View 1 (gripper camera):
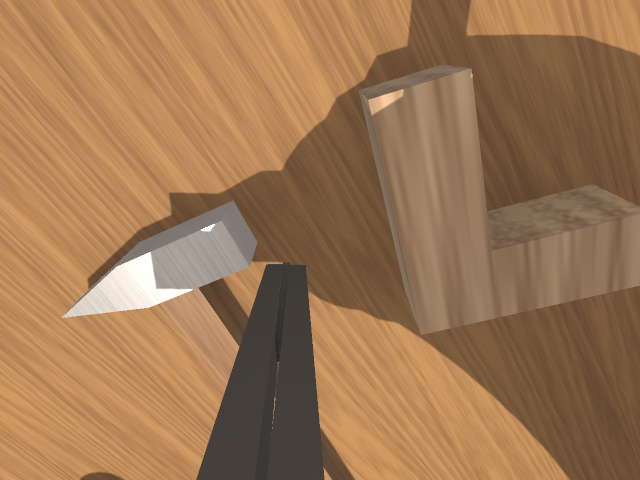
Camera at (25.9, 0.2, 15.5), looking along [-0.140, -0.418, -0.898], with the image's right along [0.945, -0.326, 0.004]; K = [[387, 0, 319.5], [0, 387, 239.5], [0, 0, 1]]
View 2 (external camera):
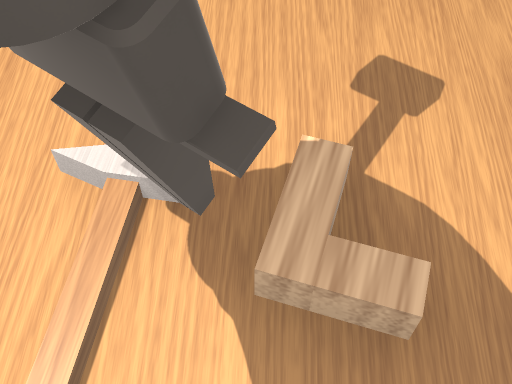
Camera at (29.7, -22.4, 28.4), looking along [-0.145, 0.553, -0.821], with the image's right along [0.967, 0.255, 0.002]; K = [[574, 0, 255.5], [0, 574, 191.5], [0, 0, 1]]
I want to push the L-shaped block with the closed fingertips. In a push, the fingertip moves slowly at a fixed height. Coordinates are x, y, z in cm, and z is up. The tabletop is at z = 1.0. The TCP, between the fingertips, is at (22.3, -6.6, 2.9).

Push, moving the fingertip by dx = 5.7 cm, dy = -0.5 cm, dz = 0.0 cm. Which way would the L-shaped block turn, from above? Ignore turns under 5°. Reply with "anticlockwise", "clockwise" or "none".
none
